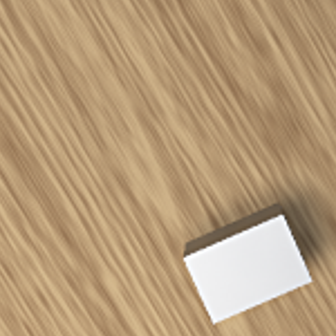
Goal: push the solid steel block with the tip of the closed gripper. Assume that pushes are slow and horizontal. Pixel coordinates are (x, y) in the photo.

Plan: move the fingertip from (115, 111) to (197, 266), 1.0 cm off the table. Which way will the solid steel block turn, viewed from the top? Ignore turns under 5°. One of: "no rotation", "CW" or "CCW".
CCW

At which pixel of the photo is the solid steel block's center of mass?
(246, 261)

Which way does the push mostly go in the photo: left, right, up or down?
down
